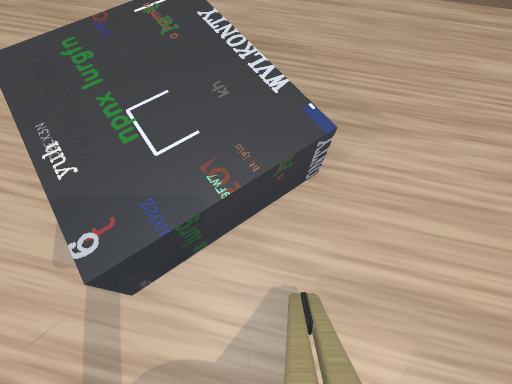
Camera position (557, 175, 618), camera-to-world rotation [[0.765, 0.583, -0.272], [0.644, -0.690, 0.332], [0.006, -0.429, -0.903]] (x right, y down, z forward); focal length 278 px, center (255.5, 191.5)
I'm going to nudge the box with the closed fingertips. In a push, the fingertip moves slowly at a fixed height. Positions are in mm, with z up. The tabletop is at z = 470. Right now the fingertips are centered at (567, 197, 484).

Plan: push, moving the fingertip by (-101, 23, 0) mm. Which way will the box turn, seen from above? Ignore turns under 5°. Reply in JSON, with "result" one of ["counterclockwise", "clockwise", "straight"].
{"result": "straight"}
